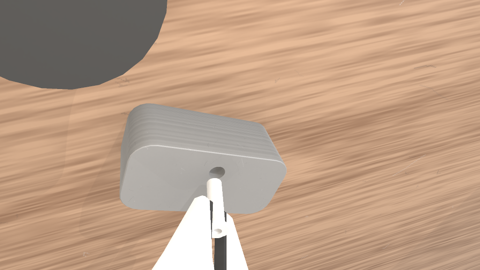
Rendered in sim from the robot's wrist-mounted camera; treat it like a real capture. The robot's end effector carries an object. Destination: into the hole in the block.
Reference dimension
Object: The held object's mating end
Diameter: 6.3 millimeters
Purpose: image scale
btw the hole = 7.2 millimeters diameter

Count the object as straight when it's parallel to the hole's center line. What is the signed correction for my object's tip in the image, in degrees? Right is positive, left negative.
-9°
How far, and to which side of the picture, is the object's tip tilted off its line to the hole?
9° to the right
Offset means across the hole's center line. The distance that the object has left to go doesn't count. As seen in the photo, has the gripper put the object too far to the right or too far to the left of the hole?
It has put it too far to the left.
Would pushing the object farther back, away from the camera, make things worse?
Yes
